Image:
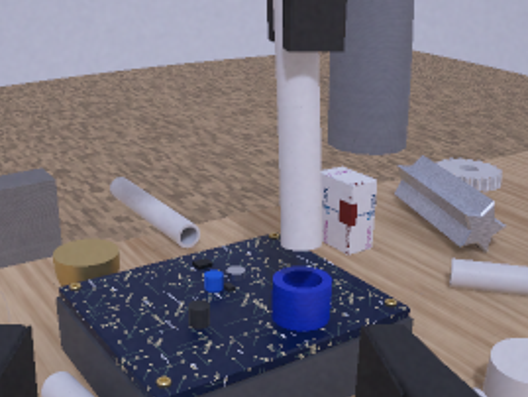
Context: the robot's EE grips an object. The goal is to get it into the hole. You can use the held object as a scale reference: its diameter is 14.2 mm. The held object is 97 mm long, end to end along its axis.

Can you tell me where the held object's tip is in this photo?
(301, 244)
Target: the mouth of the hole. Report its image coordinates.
(302, 278)
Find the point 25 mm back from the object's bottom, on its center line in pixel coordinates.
(300, 173)
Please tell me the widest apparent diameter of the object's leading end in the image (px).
41 px
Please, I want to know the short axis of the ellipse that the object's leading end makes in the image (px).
12 px
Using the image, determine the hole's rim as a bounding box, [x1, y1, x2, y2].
[282, 270, 322, 288]
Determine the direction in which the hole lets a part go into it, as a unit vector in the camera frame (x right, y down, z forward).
[0.02, 0.92, 0.39]
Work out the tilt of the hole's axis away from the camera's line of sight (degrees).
64 deg
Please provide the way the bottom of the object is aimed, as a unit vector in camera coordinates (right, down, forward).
[0.05, 0.96, 0.29]
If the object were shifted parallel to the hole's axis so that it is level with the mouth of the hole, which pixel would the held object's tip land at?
(299, 281)
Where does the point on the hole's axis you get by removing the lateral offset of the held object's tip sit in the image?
(304, 242)
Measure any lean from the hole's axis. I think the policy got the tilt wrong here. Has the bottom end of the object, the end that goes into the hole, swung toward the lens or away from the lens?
toward
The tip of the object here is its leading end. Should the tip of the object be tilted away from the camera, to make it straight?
Yes
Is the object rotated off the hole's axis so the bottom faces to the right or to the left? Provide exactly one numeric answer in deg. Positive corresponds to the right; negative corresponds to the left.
3
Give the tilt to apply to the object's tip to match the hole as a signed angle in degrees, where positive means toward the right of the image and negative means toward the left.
-3°
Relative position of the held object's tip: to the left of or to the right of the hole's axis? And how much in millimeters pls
left, 1 mm
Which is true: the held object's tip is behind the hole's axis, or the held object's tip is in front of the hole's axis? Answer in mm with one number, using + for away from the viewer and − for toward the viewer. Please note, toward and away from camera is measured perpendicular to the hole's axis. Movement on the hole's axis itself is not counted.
-2
